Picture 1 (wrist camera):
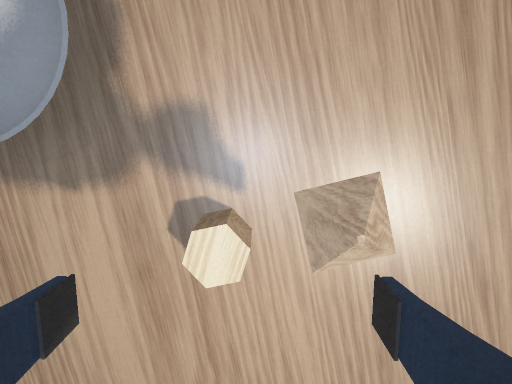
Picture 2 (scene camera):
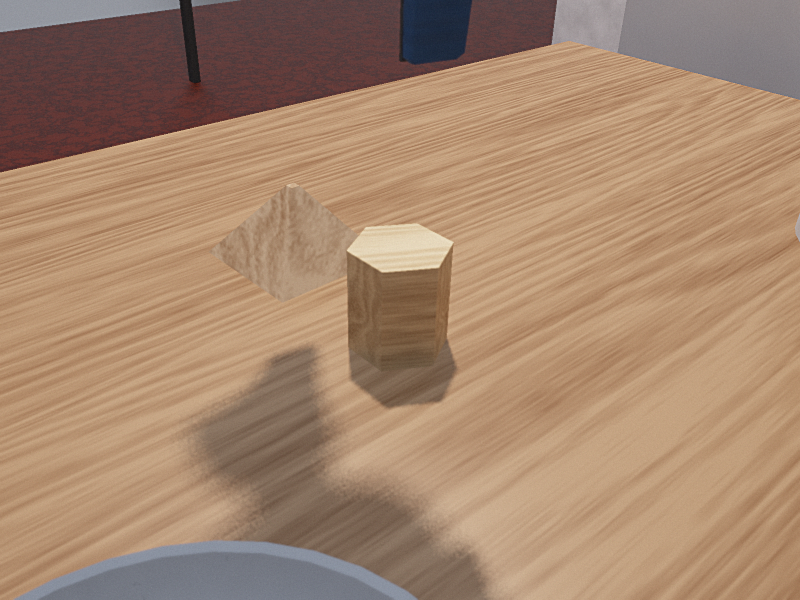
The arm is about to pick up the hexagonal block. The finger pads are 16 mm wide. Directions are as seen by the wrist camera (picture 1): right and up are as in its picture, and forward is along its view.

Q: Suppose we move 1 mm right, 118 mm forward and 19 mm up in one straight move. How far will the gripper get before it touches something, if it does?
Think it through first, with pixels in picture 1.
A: Path of the gripper's tip: [224, 299] to [242, 212]
Height above the table: 112 mm to -7 mm
After 94 mm, a finger hits the pyramid at [325, 214].
Answer: About 94 mm

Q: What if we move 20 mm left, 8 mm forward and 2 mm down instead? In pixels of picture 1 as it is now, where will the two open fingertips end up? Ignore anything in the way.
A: [29, 296] and [302, 297]

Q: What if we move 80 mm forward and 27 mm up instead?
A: [155, 203] and [321, 203]

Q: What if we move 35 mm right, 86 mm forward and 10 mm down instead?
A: [221, 267] and [381, 267]
